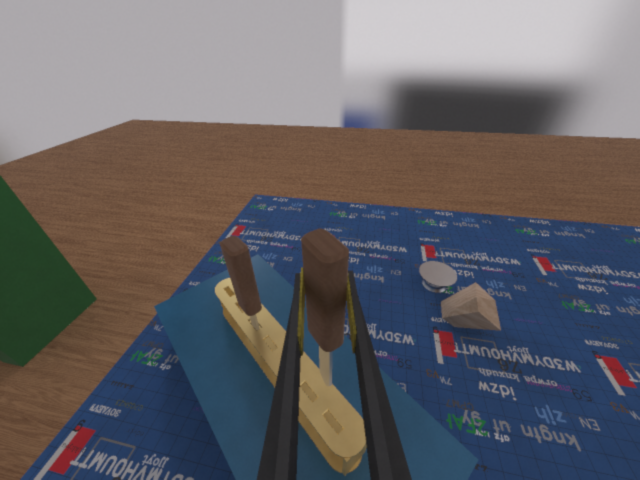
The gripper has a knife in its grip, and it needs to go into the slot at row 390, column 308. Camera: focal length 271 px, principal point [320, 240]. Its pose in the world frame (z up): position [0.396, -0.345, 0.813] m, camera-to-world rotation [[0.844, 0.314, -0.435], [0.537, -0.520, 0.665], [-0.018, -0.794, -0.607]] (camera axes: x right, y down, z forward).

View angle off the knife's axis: 25 deg
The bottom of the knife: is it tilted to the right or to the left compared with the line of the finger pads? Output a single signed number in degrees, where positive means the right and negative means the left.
-1
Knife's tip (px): [325, 383]
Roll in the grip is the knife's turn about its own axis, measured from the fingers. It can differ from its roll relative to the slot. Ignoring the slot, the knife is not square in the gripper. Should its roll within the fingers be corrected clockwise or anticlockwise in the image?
Clockwise
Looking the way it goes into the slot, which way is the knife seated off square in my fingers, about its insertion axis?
Counterclockwise
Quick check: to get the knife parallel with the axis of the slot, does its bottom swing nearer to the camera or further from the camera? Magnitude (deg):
0 deg
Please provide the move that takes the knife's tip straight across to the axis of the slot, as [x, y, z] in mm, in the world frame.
[-10.5, -7.0, 0.0]
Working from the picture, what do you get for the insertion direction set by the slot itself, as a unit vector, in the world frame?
[0.00, 0.00, -1.00]
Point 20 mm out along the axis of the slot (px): [307, 377]
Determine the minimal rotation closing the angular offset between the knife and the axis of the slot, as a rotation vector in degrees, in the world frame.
[0, 0, 0]
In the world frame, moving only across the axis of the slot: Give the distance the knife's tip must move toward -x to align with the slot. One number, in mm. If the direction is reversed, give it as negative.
11
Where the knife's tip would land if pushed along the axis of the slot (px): [325, 390]
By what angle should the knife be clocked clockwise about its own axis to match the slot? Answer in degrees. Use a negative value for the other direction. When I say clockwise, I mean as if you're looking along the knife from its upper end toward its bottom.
-8
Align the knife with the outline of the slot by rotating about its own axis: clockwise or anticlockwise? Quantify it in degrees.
Anticlockwise, 8 deg
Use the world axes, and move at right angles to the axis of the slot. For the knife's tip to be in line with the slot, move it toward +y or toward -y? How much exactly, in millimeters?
-y, 7 mm
